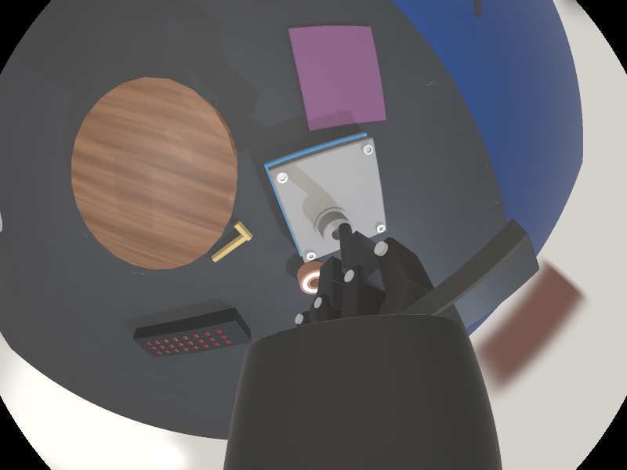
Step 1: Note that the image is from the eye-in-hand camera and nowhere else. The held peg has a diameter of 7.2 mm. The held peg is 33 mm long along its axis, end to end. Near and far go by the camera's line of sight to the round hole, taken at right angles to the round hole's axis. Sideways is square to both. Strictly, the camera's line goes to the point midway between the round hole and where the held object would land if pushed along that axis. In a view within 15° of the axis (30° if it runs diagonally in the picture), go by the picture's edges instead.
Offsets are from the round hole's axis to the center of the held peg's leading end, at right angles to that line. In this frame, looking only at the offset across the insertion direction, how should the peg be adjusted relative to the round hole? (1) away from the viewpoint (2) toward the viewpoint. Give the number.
1
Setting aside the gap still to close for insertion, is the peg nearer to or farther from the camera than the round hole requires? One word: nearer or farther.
nearer
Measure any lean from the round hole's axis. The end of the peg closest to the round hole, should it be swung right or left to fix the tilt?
It should be swung left.
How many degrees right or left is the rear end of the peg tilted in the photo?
16° left.
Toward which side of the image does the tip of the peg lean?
Right
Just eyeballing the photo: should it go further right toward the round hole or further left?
It should go further left.
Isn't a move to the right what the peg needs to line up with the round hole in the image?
No
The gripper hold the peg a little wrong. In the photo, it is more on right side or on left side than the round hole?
Right side
